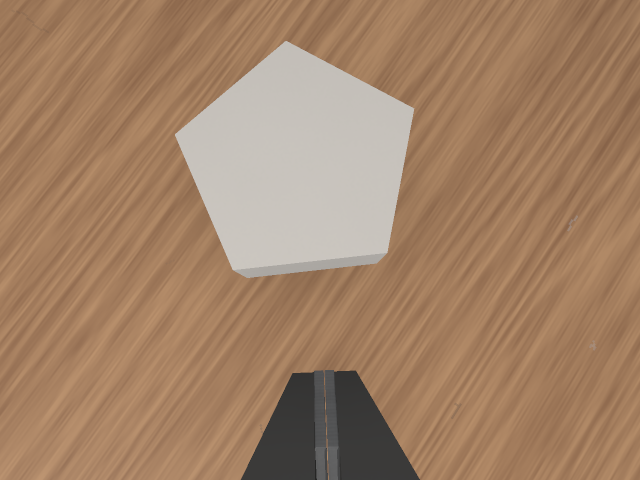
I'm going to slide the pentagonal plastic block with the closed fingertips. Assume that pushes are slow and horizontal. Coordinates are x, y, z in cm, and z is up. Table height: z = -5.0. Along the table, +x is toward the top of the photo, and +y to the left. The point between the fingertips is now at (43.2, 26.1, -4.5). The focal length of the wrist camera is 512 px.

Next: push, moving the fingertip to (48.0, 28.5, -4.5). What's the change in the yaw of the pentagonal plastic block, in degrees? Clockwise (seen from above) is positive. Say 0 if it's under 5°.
30
